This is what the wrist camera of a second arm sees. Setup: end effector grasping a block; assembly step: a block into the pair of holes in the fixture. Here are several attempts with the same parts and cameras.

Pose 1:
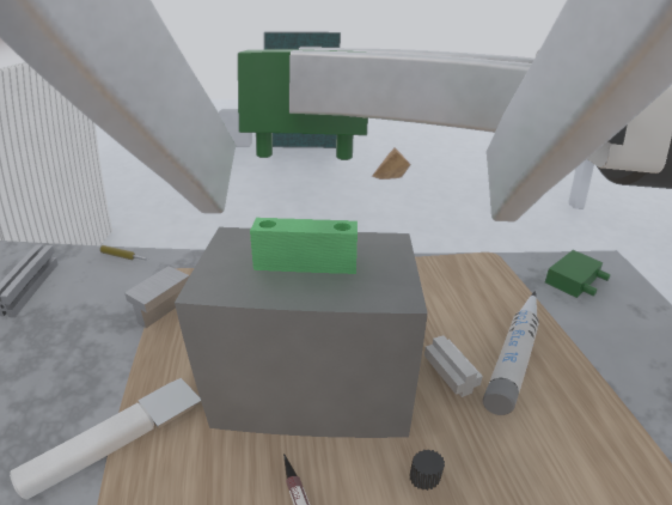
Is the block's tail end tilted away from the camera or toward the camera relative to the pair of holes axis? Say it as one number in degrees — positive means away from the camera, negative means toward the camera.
0

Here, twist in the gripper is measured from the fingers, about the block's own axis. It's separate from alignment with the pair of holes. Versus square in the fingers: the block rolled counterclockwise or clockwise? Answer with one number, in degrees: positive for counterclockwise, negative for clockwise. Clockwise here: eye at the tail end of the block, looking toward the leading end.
0

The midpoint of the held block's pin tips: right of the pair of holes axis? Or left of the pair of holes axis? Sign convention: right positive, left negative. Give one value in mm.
0.0
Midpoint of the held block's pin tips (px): (304, 156)
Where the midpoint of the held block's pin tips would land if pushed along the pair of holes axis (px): (304, 225)

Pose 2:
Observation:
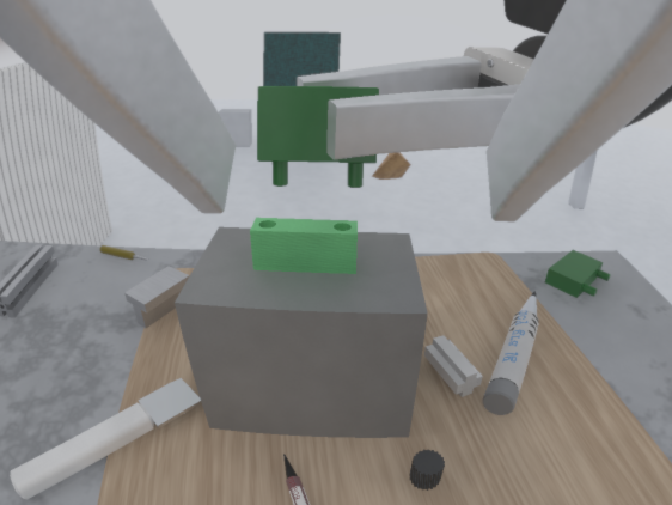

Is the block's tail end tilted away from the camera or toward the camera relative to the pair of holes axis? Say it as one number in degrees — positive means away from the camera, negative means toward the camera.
10

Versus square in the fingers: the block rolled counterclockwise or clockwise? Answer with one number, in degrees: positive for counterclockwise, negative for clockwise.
-29

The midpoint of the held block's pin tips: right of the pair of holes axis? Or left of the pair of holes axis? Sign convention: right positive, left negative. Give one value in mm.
5.9
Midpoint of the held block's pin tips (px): (317, 185)
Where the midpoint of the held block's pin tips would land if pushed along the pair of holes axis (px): (317, 217)

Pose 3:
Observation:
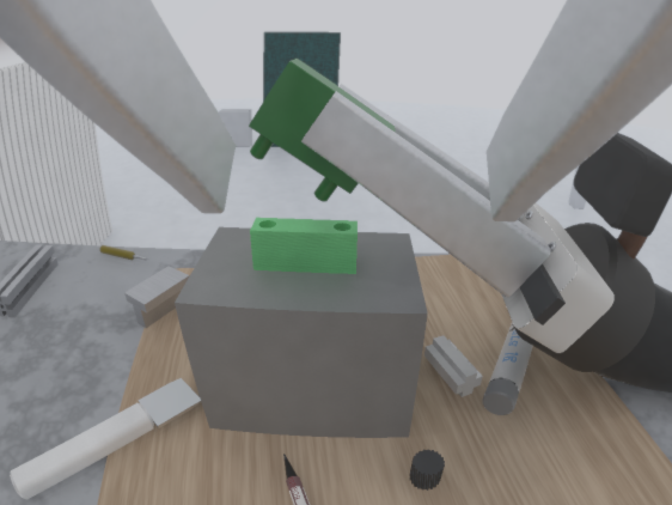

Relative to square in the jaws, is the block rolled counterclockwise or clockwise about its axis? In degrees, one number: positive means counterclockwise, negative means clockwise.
0

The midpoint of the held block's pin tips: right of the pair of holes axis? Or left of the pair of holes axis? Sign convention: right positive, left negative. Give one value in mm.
-7.0
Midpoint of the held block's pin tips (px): (288, 176)
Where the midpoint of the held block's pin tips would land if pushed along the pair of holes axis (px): (289, 220)
